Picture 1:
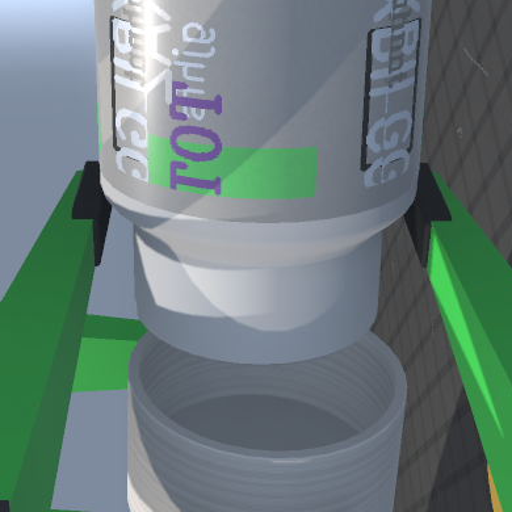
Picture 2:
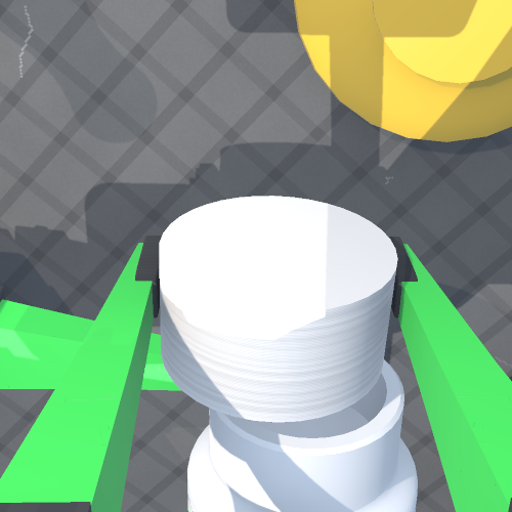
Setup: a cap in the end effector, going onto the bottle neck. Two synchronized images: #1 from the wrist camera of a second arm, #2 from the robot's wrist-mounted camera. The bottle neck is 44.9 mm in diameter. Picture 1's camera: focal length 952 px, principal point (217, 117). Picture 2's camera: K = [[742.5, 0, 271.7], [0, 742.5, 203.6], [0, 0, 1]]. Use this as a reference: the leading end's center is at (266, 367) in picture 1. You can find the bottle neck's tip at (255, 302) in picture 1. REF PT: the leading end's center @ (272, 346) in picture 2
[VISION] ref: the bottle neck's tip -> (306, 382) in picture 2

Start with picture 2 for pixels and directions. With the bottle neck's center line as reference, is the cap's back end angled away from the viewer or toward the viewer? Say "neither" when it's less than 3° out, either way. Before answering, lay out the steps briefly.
If it were straight, the cap would be seen about 55° from end-on
It's seen about 54° from end-on
Its back end leans 55 - 54 = 1° toward the viewer, so its leading end points away from the viewer
=> neither

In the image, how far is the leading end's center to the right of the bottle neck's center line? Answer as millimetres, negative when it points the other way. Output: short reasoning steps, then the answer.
Leading end at (272, 346), bottle neck at (306, 382)
Gap along the axis ≈ 8.7 mm
Pushed straight on, it lands at (271, 377)
Its miss has a component of 35.1 px to the left
Scale that way ≈ 4.33 px/mm
Offset = 35.1 / 4.33 = 8.1 mm
=> -8.1

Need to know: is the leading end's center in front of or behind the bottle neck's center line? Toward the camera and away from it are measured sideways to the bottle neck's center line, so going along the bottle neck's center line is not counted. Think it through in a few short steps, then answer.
Picture 2: leading end at (272, 346), bottle neck at (306, 382)
Picture 1: leading end at (266, 367), bottle neck at (255, 302)
Let g be the gap along the axis, d the offset away from picture 2's camera, and s the offset to the right in picture 2
s ≈ -8.1 mm
In picture 2 it looks 7.6 mm out along the axis: 0.8 g + 0.6 d + 0.02 s = 7.6
In picture 1 it looks 2.3 mm across the axis (right is positive): 0.99 d - 0.13 s = 2.3
Solving: g = 8.8 mm, d = 1.3 mm
=> Behind
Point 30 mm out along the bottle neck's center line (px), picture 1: (252, 439)
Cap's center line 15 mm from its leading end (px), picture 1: (262, 436)
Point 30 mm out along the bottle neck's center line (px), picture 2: (312, 268)
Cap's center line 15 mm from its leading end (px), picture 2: (275, 290)
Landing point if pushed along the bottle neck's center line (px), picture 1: (267, 324)
